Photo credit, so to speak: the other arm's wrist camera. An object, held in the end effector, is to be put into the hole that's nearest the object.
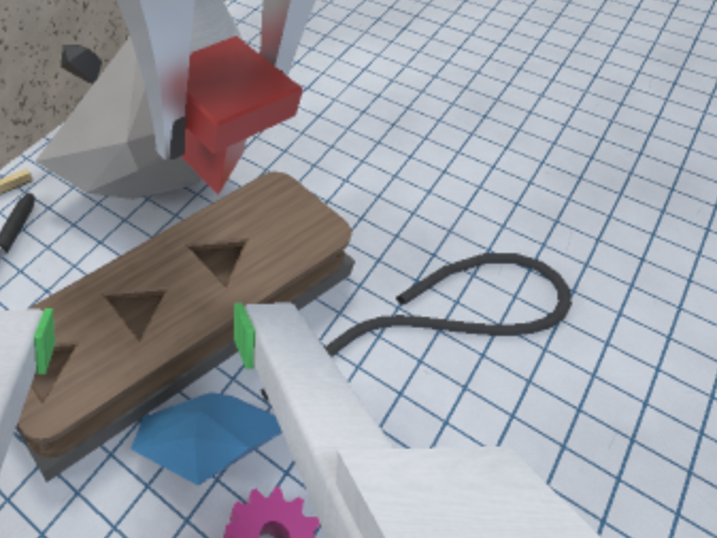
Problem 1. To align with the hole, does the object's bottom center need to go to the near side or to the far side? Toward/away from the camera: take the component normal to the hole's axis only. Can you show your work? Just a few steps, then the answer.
Bottom at (213,166), hole at (219,256)
Gap along the axis ≈ 60.8 mm
Pushed straight in, it lands at (206,263)
Its miss has a component of 8.6 px to the near side
Scale that way ≈ 1.8 px/mm
Offset = 8.6 / 1.8 = 4.8 mm
Answer: Far side
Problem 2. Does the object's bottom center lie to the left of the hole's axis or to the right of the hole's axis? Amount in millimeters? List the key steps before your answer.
Bottom at (213,166), hole at (219,256)
Gap along the axis ≈ 60.8 mm
Pushed straight in, it lands at (206,263)
Its miss has a component of 12.3 px left
Scale that way ≈ 2.26 px/mm
Offset = 12.3 / 2.26 = 5.4 mm
Answer: 5.4 mm left
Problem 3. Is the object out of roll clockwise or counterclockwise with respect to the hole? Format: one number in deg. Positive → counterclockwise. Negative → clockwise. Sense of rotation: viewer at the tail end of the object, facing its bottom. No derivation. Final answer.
-2
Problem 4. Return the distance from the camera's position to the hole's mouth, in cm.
27.4 cm
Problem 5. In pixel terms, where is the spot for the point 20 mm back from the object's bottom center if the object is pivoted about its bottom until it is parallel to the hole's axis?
(216,124)
